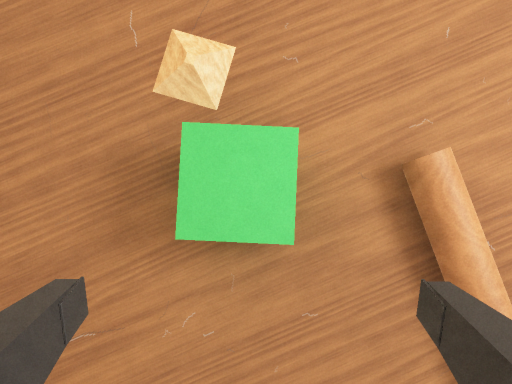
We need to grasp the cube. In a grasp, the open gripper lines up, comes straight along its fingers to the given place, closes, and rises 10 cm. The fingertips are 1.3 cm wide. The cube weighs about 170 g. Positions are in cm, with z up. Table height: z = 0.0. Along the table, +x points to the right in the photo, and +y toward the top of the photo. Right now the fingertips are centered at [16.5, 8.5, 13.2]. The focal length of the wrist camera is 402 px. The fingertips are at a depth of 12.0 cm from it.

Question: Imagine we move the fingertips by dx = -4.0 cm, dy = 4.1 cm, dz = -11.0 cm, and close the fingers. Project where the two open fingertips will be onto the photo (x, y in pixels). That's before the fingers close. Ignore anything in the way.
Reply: [97, 185] and [269, 187]

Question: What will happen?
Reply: A finger hits the cube on the way in.

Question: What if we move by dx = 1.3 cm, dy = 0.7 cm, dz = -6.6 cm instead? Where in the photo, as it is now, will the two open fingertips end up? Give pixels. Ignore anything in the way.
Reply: [174, 252] and [388, 254]
